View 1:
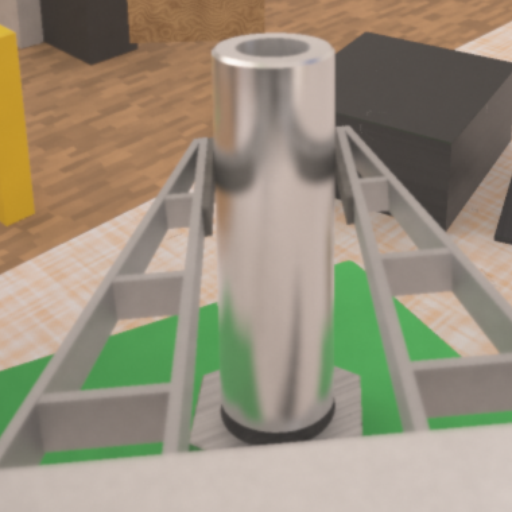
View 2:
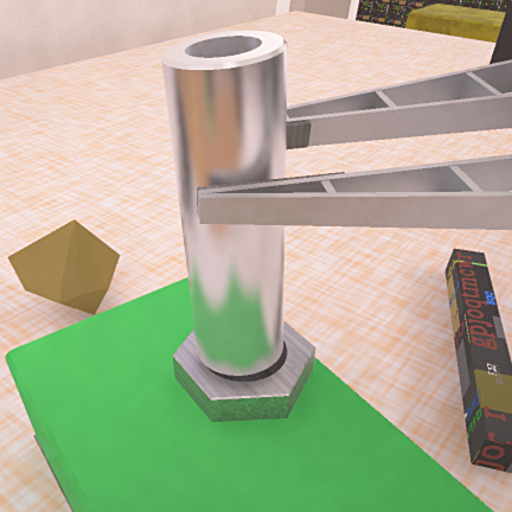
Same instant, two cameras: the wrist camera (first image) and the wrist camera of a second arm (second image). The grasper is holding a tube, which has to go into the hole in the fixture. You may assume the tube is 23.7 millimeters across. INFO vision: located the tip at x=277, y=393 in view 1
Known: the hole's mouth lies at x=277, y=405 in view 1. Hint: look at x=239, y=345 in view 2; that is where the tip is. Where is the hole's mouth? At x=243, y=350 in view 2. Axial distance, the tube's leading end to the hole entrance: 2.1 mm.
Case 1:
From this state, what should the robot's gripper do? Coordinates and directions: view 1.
Tilt the tube's rear end 2 degrees left and 2 degrees towards the camera, pivoting on its tip. Shift the tube 1.2 mm towards the camera. Then guide it straight in.
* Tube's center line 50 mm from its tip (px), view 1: x=274, y=168
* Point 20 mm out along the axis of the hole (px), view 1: x=272, y=320
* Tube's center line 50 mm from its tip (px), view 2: x=230, y=172
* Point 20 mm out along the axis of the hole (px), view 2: x=244, y=293
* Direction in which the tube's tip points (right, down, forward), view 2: [0.12, 0.74, 0.66]
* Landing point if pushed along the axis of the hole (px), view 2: x=239, y=351
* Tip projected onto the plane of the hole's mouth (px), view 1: x=277, y=402
